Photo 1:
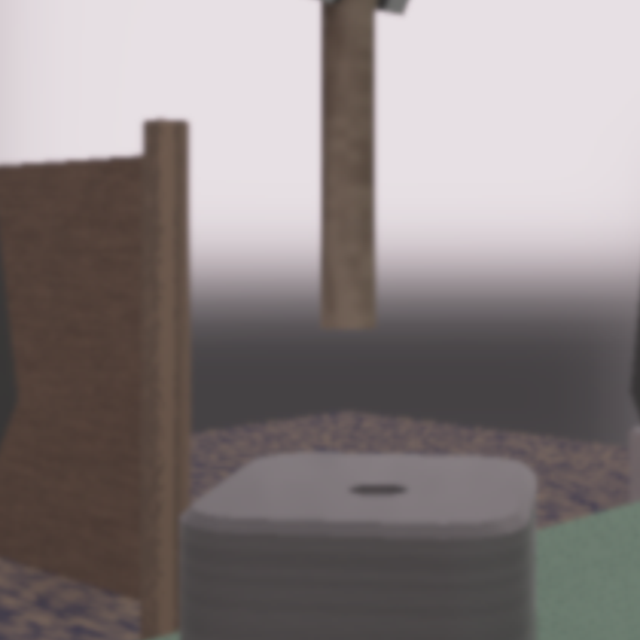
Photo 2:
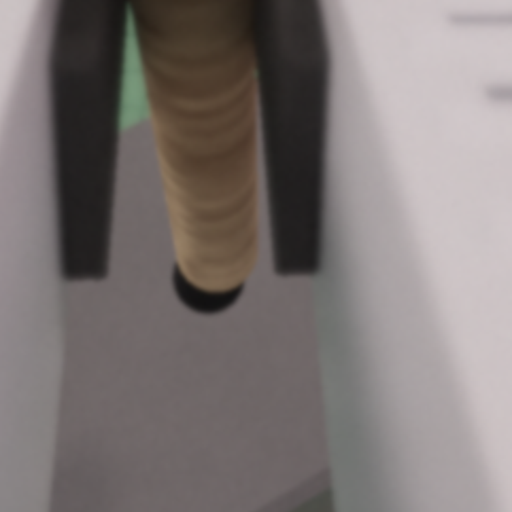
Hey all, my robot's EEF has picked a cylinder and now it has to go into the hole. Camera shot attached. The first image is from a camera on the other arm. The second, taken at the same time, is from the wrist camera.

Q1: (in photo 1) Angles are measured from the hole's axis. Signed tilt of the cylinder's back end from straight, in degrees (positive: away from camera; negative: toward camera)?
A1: +2°
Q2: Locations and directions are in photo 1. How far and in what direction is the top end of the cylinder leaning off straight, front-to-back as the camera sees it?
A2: 2° away from the camera
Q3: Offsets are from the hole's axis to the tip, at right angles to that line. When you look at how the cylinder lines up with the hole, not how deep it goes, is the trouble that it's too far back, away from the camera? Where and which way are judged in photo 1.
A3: Yes
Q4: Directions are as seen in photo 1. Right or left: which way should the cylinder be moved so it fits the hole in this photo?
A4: right
